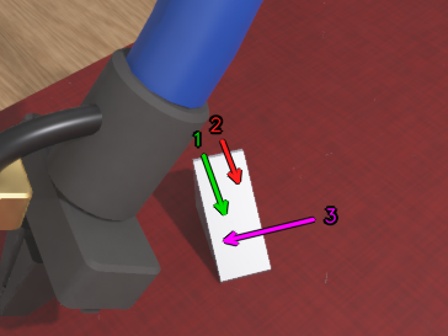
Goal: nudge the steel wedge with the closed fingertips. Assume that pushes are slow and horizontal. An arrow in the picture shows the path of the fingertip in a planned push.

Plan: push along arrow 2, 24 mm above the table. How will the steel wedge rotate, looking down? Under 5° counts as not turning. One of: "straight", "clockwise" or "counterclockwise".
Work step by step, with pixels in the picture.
The push goes from [222, 141] to [237, 181].
In the picture, it goes mostly down.
The center of mass is at [227, 211]. Projected to the push's height, it's at [227, 204].
The push's line passes right of the center of mass.
Pushing down, right of the center of mass, turns it clockwise.
Answer: clockwise
